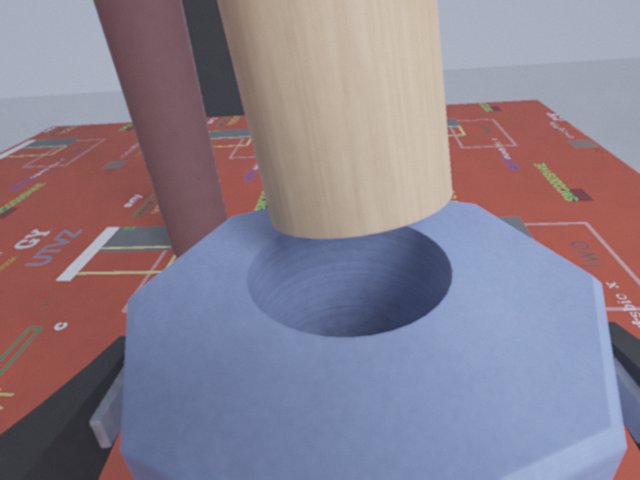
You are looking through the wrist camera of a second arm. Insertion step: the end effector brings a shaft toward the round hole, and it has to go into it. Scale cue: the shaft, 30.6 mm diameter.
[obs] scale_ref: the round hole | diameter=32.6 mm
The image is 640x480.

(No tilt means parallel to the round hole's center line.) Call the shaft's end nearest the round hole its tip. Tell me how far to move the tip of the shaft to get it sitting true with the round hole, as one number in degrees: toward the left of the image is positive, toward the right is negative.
7°
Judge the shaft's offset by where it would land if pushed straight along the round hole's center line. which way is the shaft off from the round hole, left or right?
right
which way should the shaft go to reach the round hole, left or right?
left
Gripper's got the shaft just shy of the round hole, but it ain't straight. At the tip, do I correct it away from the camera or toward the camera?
Away
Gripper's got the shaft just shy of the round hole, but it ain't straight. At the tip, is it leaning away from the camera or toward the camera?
Toward
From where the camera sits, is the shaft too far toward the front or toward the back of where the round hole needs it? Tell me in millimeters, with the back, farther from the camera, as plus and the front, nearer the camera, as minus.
+9 mm
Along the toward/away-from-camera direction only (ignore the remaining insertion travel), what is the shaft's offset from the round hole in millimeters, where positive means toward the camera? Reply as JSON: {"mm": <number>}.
{"mm": -9}
